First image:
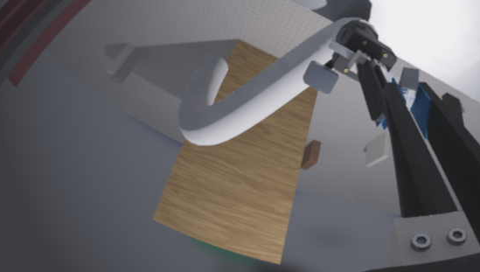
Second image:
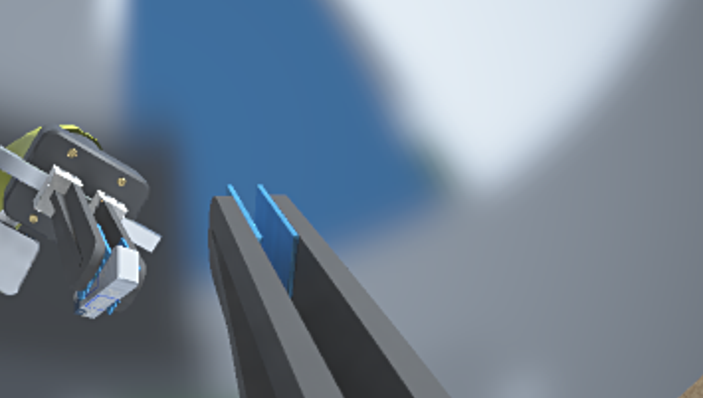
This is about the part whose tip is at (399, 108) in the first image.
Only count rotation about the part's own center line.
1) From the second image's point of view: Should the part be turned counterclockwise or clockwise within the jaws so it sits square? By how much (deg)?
Clockwise, 13°
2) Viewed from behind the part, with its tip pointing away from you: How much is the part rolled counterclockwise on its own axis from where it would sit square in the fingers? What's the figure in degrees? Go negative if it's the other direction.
-13
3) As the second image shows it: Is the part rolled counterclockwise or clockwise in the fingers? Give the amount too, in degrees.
Counterclockwise, 13°
